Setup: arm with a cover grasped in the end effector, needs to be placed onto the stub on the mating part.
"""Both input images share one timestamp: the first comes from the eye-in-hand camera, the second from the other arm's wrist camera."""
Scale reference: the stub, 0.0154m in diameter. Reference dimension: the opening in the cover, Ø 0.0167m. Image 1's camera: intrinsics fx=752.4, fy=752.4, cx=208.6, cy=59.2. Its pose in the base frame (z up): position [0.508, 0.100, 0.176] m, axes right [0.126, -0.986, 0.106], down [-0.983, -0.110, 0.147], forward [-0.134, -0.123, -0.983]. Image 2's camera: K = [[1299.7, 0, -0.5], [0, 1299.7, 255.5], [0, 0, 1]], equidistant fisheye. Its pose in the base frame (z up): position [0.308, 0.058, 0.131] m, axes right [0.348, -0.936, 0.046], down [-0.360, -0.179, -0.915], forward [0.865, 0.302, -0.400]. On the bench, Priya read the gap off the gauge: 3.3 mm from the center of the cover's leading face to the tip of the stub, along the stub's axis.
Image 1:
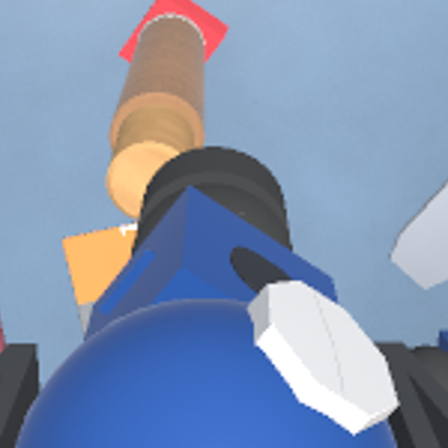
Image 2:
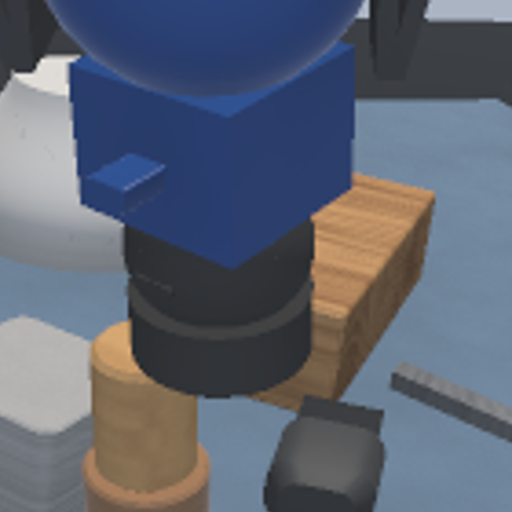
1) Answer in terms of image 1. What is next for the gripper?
Move the cover 11.4 mm to the left and 2.6 mm nearer to the camera. Then guide it straight on.
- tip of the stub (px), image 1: [149, 185]
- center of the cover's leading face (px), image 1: [213, 211]
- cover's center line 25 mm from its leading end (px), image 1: [211, 300]
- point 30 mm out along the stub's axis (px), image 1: [134, 282]
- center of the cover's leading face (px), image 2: [221, 343]
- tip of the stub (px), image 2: [143, 345]
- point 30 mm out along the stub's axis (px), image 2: [137, 152]
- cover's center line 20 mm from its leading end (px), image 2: [218, 215]
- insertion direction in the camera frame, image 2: [0.08, 0.86, 0.50]
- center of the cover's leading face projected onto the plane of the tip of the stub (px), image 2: [221, 363]
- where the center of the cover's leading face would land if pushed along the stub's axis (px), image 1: [213, 202]
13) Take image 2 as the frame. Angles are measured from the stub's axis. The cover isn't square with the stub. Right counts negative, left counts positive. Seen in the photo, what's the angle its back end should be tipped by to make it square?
-2°
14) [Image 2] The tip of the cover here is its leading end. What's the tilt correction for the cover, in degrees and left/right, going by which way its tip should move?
2° left
